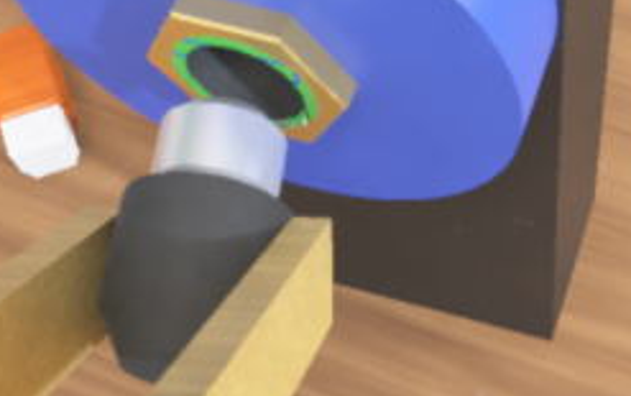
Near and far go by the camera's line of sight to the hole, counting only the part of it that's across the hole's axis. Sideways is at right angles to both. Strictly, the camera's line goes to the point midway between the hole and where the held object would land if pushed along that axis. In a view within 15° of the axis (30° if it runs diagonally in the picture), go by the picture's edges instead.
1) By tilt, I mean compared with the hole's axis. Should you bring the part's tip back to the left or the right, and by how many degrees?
The right, 11.9°
